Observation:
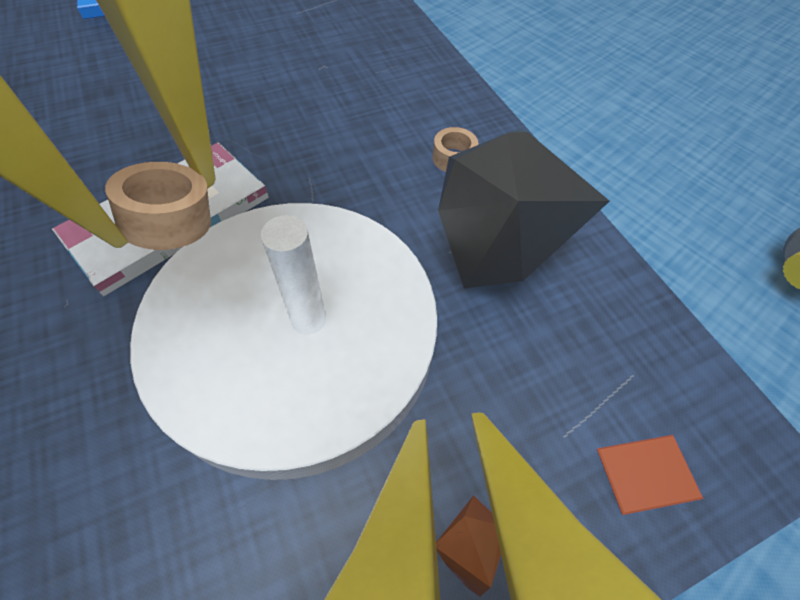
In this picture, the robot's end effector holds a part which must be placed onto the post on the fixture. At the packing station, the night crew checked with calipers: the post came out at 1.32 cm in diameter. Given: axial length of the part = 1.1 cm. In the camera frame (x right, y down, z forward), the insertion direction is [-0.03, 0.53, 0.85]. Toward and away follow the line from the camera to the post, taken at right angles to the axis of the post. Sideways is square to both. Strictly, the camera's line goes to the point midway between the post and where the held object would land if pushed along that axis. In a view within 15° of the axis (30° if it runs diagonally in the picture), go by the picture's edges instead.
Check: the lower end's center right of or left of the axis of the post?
Left
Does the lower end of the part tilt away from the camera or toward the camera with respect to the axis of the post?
Toward
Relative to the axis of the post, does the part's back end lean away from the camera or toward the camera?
Away
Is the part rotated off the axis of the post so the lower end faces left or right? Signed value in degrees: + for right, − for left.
-14
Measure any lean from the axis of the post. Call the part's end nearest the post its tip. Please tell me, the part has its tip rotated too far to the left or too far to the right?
Too far to the left.
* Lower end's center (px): (165, 222)
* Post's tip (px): (284, 232)
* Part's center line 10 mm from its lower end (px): (158, 189)
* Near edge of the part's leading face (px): (175, 249)
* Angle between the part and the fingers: 17°
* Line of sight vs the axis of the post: 41°
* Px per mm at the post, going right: 3.6
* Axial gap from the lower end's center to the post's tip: 9.7 mm
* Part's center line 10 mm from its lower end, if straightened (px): (148, 195)
